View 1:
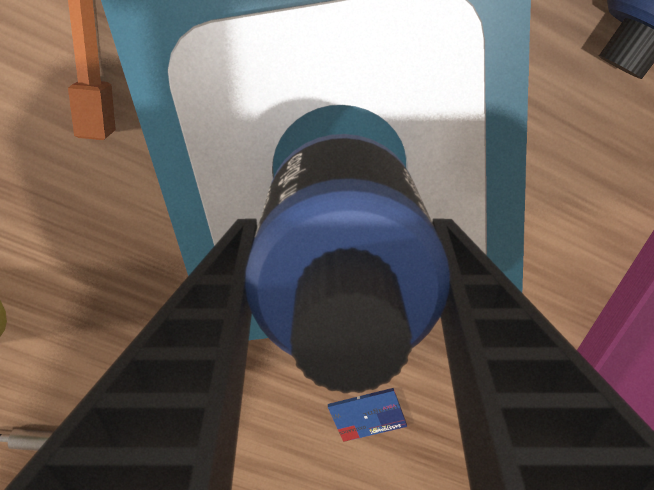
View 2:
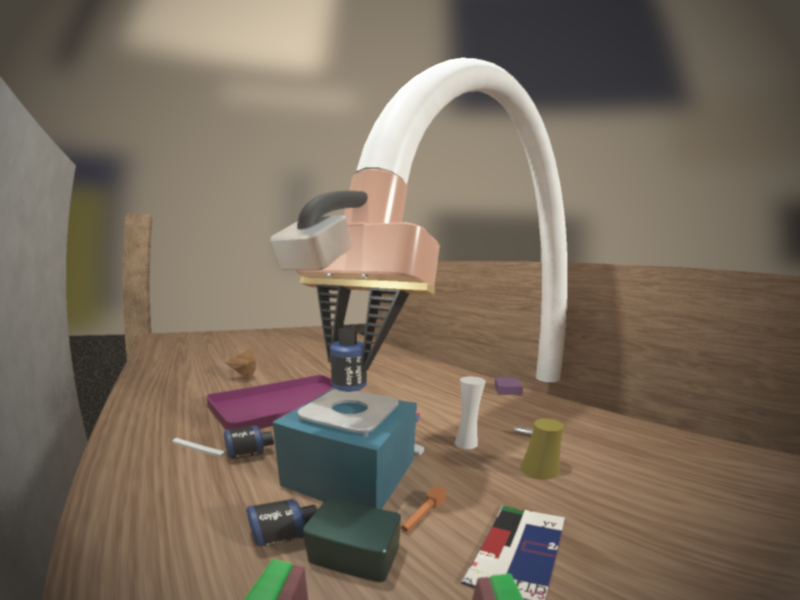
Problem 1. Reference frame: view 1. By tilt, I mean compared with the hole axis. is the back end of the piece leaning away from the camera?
no
